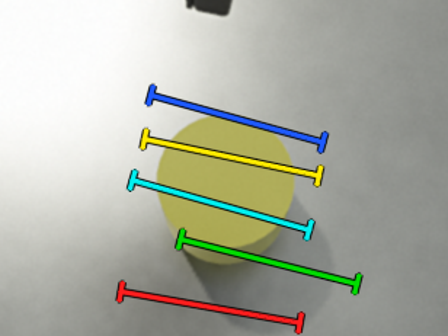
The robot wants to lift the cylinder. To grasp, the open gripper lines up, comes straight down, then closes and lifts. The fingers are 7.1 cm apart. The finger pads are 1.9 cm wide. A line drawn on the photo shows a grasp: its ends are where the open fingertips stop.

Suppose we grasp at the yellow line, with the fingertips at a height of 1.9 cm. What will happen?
It's held firmly, and lifts cleanly.
